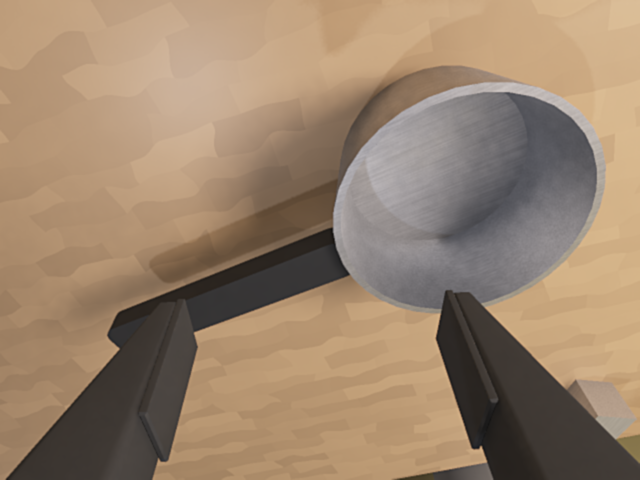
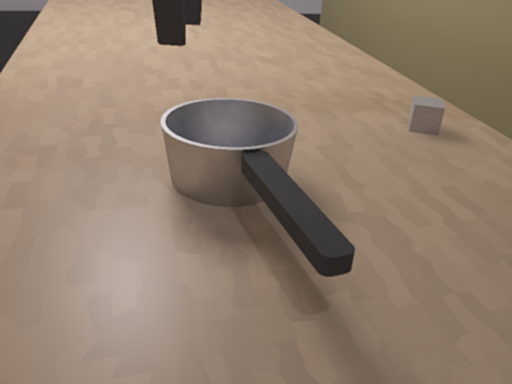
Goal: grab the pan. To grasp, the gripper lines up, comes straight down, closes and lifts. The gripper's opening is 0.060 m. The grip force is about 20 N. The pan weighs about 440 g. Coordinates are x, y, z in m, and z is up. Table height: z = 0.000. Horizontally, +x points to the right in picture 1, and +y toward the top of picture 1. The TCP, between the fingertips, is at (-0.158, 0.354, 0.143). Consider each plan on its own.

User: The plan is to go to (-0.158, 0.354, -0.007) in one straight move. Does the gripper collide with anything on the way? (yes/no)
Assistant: yes

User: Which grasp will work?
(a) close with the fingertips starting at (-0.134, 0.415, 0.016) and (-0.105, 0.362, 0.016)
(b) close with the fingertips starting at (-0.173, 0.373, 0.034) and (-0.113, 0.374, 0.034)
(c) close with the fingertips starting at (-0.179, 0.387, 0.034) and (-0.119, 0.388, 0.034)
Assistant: (a)

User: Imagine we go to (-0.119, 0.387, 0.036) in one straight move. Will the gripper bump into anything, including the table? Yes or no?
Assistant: Yes
